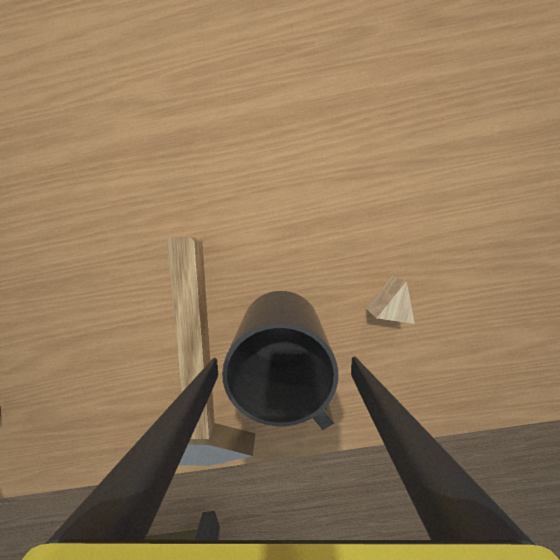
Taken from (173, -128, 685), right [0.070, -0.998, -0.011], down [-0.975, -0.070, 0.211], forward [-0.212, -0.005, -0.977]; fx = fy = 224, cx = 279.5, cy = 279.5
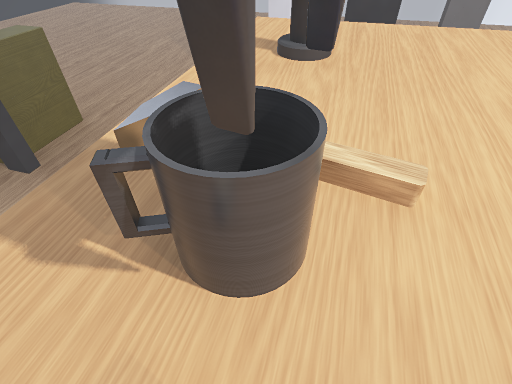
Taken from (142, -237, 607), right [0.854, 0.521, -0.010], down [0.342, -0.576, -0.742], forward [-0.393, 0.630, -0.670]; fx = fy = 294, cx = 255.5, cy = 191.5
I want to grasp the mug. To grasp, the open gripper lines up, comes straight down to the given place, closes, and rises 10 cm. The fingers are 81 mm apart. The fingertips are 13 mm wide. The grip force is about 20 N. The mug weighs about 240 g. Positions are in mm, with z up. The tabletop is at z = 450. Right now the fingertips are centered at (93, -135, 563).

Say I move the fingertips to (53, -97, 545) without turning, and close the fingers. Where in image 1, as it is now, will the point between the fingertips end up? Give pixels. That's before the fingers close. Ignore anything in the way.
(226, 397)

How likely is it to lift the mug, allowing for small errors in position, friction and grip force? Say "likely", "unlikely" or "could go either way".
unlikely
